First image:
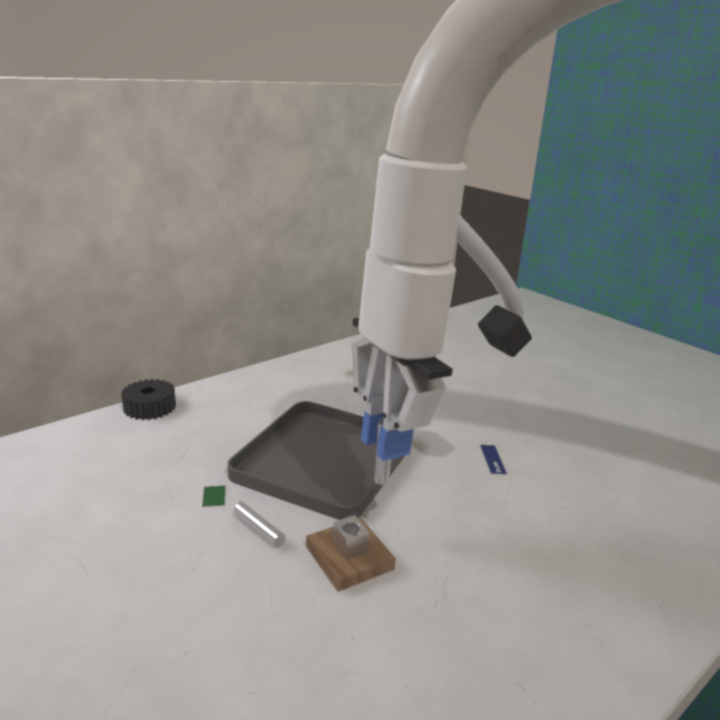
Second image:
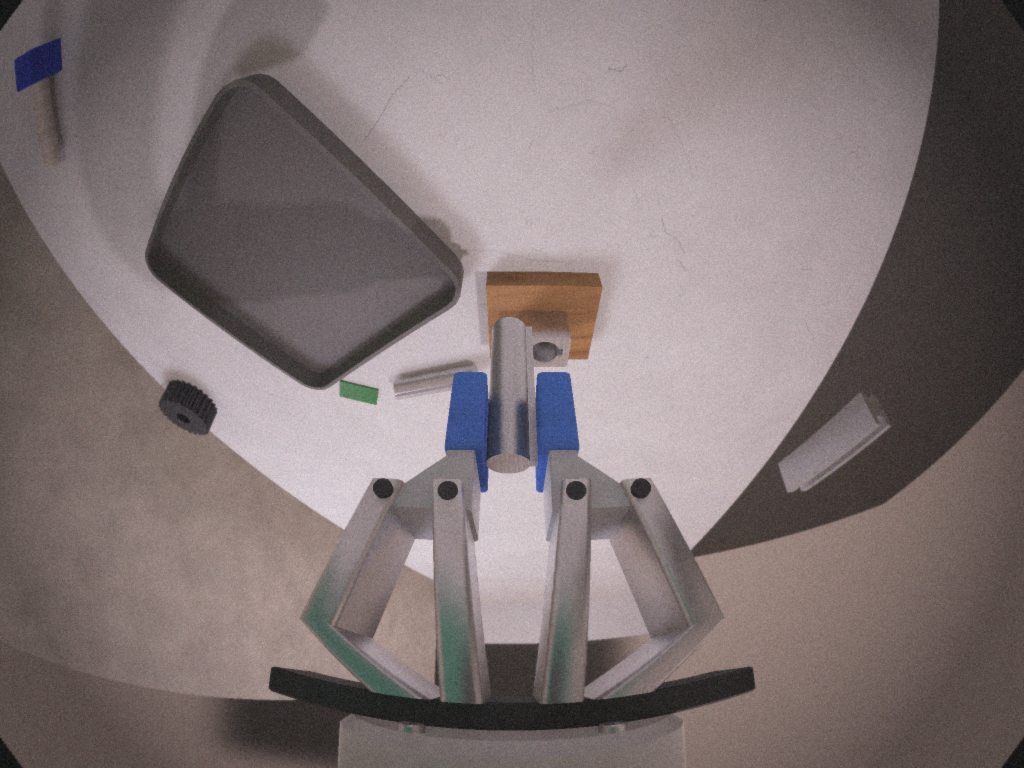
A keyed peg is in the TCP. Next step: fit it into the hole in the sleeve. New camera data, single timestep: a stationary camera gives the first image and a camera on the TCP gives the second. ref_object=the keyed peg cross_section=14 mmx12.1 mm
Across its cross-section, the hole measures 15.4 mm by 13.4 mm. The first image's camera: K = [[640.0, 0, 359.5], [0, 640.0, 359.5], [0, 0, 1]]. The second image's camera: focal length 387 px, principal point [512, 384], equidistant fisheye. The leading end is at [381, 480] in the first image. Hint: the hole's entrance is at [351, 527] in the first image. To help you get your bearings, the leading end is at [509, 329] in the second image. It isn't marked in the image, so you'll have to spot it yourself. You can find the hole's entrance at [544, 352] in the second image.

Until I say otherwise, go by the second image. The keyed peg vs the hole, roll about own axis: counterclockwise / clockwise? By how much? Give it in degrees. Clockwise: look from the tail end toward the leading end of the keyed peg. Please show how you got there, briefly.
Across its leading end, its midline runs from [489, 329] to [528, 329]
Matched to the hole, that would run from [489, 329] to [528, 329]
So it's rolled about 0°
So: 0 deg
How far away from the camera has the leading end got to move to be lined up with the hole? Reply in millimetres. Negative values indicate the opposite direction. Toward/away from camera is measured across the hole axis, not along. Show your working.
The second image: leading end at [509, 329], hole at [544, 352]
The first image: leading end at [381, 480], hole at [351, 527]
Let g be the gap along the axis, d the offset away from the second image's camera, and s the offset to the right in the second image
s ≈ -13.7 mm
In the second image it looks -9.3 mm out along the axis: 0.73 g + 0.68 d + 0.04 s = -9.3
In the first image it looks 37.5 mm out along the axis: 0.76 g - 0.37 d - 0.53 s = 37.5
Solving: g = 22.0 mm, d = -36.5 mm
So: 36.5
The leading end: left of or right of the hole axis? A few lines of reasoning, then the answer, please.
Leading end at [509, 329], hole at [544, 352]
Gap along the axis ≈ 22.1 mm
Pushed straight in, it lands at [509, 291]
Its miss has a component of 31.9 px left
Scale that way ≈ 2.33 px/mm
Offset = 31.9 / 2.33 = 13.7 mm
So: Left
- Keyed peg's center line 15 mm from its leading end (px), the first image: [382, 464]
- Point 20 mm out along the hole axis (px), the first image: [352, 506]
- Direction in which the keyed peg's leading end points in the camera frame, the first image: [-0.05, 0.90, 0.43]
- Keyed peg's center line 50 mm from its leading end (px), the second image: [508, 454]
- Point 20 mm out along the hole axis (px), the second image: [546, 386]
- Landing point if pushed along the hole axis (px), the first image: [379, 502]
